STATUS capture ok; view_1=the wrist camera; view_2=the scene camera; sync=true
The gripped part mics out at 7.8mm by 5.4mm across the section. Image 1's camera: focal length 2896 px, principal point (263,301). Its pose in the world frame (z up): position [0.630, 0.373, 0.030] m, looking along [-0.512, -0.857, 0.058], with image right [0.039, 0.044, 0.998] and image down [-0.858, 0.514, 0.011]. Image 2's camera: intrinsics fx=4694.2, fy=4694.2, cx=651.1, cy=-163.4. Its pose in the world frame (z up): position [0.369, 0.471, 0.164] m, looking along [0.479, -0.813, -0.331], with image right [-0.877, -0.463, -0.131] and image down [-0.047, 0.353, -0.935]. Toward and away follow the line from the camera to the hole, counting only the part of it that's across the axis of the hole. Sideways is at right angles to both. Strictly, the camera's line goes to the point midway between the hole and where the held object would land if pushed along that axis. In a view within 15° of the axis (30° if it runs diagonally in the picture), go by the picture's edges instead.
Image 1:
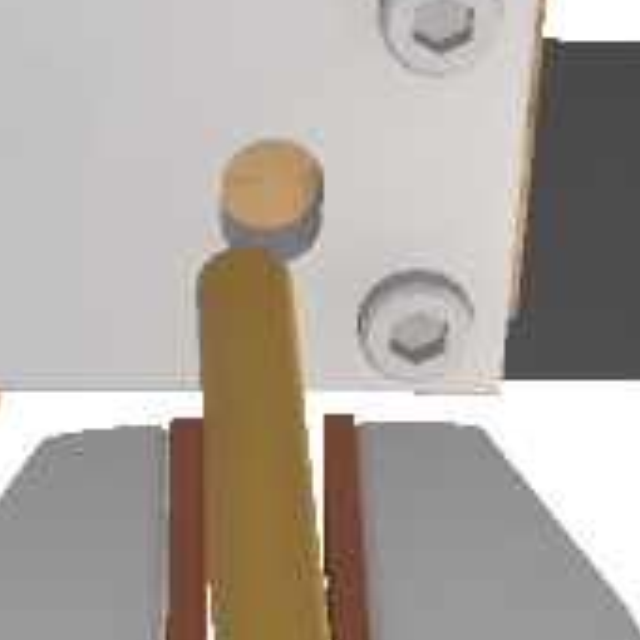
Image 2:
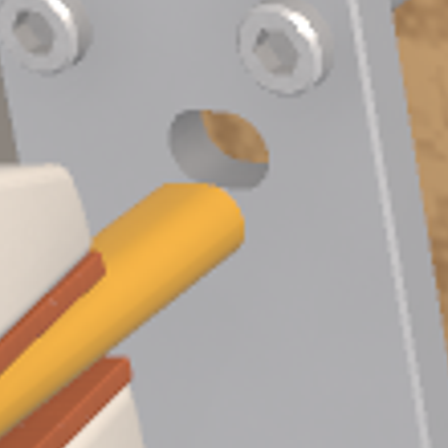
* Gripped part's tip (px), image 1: (245,306)
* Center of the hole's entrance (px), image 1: (271,202)
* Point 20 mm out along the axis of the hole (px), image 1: (290,391)
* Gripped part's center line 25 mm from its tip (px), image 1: (265,574)
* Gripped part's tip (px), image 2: (196,219)
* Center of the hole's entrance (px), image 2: (218,149)
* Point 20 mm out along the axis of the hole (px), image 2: (54,273)
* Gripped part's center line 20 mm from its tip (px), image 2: (28,349)
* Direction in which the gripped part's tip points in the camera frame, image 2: [0.46, -0.35, 0.81]
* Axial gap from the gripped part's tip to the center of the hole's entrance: 7.3 mm
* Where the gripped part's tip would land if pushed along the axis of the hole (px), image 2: (253,175)
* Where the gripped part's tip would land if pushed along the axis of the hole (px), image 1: (240,241)
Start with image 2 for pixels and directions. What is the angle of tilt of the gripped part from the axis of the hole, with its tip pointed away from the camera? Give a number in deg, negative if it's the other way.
0
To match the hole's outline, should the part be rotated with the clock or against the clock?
with
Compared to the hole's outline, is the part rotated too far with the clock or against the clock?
against
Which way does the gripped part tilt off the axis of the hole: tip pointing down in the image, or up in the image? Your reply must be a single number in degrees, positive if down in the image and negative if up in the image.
0
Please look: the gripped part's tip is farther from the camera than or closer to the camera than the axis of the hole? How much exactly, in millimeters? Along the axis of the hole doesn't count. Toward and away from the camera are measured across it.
Closer, 1.2 mm
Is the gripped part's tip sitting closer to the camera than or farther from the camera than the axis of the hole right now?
Closer
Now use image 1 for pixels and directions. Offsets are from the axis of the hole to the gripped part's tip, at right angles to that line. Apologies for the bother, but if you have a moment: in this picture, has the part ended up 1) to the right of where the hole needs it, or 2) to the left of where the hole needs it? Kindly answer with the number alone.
2
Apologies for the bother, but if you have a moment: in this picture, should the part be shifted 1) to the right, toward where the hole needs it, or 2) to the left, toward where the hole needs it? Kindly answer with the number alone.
1
